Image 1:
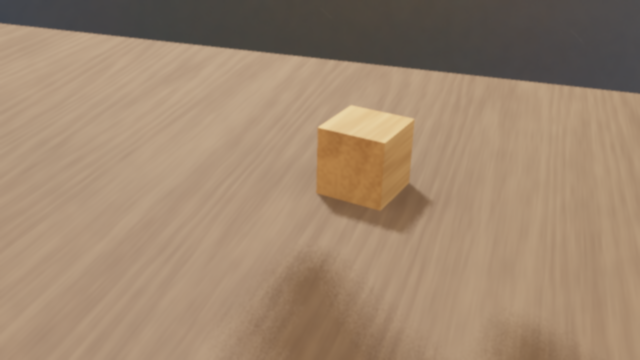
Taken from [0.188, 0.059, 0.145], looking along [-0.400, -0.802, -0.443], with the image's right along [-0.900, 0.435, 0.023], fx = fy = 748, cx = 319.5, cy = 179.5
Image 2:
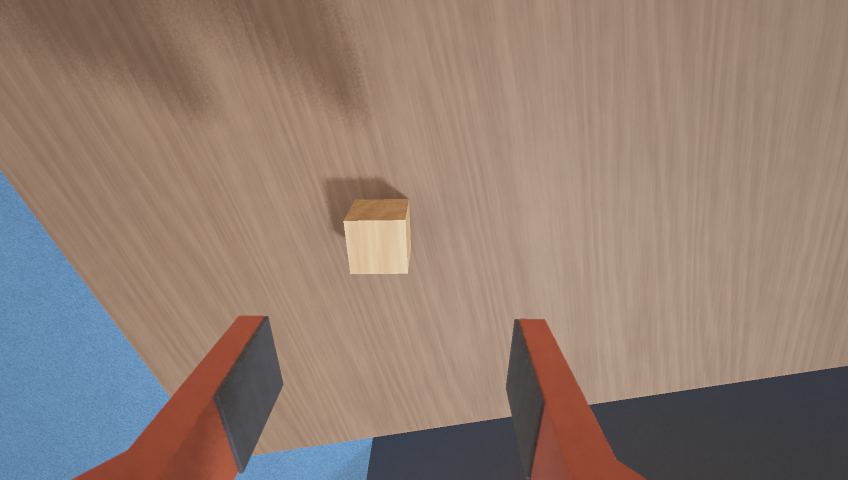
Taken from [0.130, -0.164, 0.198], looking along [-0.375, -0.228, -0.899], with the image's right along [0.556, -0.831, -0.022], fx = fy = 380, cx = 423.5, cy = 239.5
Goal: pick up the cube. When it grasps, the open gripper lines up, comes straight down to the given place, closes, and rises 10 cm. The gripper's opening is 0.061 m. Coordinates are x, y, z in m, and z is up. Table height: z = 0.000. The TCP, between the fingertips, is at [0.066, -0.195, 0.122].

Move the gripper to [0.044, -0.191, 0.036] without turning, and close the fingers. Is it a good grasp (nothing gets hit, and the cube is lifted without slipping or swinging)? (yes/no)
no

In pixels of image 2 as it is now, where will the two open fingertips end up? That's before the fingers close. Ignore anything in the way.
[314, 253] and [440, 254]

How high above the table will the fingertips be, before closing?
0.036 m

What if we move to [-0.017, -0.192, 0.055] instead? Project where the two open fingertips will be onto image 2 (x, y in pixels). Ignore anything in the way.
[251, 359] and [373, 361]

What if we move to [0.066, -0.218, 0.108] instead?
[361, 352] and [559, 355]

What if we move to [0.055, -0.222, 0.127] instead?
[341, 433] and [562, 437]

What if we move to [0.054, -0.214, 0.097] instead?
[339, 348] and [517, 351]

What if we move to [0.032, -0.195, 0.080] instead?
[280, 331] and [434, 333]

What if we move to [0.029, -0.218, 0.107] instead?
[309, 418] and [485, 421]

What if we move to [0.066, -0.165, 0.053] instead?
[271, 201] and [421, 201]

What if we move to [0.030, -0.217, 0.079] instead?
[328, 357] and [476, 359]
